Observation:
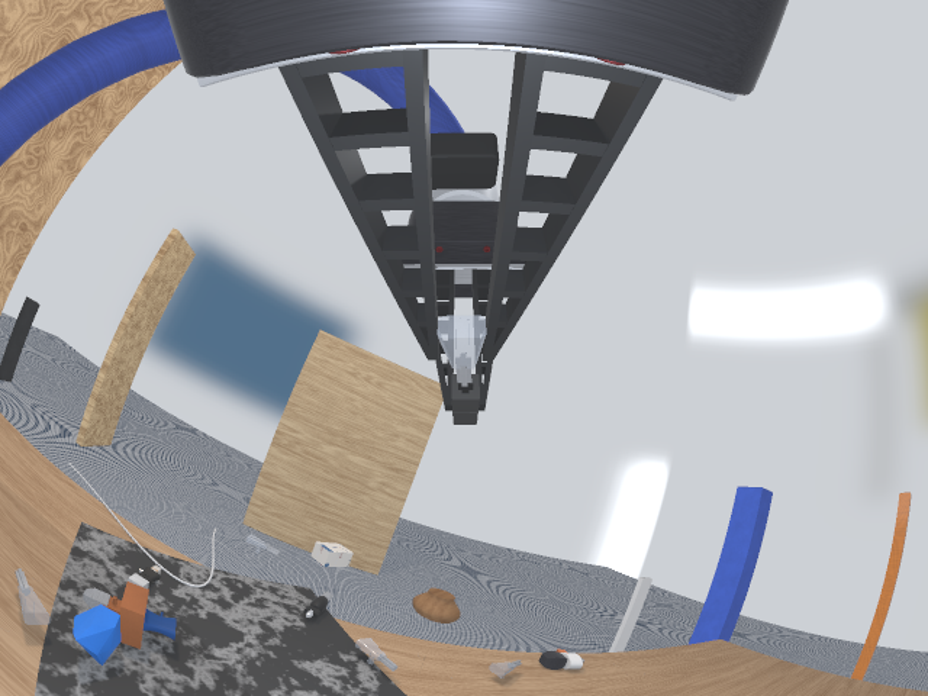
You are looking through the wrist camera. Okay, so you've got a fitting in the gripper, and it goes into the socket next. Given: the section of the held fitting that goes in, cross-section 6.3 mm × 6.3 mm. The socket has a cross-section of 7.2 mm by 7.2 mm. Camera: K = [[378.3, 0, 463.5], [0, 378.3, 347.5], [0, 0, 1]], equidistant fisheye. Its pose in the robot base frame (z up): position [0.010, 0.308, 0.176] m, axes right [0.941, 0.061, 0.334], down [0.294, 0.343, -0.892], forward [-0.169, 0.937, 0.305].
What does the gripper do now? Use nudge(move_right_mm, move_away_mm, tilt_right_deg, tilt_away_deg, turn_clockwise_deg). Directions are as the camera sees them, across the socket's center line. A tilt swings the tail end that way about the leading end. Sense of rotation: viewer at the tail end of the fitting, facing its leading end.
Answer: nudge(0.5, 1.4, 2, -1, 0)

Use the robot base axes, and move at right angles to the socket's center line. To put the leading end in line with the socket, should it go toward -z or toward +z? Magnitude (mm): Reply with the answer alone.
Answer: 1.5 mm +z

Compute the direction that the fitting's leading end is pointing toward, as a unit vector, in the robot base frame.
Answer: [0.04, 0.98, -0.20]

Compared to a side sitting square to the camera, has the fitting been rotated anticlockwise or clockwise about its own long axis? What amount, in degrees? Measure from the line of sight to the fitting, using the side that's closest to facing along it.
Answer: Unclear from this view: probably between 26 degrees clockwise and 2 degrees anticlockwise. A closer look or another angle would help.

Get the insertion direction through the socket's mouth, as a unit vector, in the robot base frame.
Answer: [0.00, 0.98, -0.19]

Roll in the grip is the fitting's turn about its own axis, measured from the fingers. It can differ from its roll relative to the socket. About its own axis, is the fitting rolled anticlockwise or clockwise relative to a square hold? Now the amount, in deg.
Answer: Unclear from this view: probably between 11 degrees clockwise and 17 degrees anticlockwise. I'd look again from closer, or from another side.
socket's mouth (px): (465, 386)
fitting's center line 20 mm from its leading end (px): (463, 357)
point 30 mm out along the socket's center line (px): (466, 354)
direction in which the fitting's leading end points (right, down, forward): [0.03, 0.53, 0.85]
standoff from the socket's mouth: 9.4 mm
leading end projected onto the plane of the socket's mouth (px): (464, 389)
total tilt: 2 degrees
